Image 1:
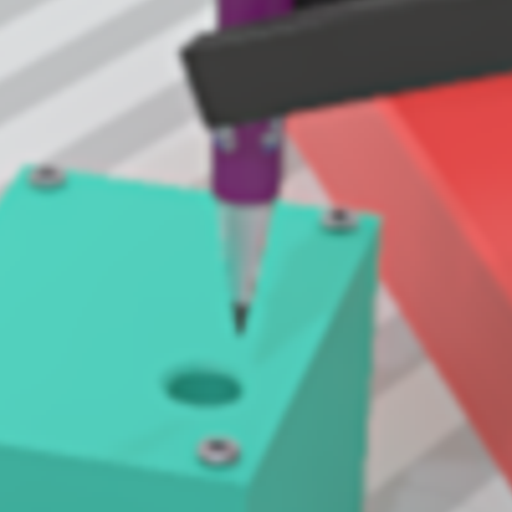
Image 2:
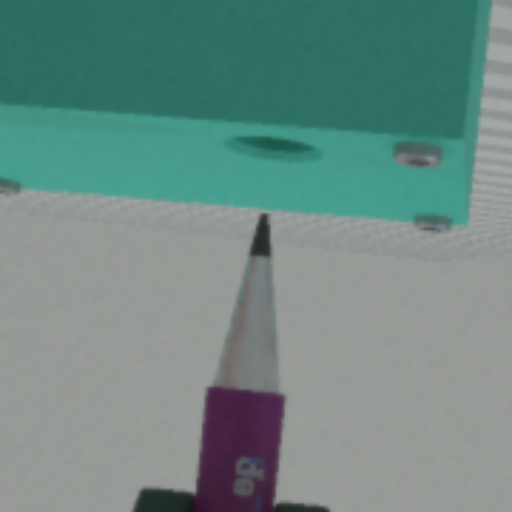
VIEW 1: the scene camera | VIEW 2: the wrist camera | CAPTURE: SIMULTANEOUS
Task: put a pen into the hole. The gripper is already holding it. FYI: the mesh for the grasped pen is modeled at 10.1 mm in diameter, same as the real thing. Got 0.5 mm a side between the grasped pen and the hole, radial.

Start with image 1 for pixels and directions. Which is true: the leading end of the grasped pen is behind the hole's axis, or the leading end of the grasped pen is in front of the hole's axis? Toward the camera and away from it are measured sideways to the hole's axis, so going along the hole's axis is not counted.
In front
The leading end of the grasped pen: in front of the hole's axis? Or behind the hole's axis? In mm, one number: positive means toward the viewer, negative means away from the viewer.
2
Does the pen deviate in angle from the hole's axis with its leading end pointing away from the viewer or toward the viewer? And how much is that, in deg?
0.0 deg
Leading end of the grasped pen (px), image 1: [239, 334]
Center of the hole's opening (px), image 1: [205, 383]
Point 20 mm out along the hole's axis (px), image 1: [209, 258]
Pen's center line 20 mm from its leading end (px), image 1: [244, 205]
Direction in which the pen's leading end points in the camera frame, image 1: [-0.02, 0.86, 0.51]
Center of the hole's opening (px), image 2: [273, 149]
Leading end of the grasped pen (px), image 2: [264, 213]
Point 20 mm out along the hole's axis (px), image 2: [257, 303]
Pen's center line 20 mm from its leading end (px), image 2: [248, 372]
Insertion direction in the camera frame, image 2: [0.11, -0.99, -0.03]
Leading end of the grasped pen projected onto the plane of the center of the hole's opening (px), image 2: [272, 140]
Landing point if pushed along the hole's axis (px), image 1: [237, 391]
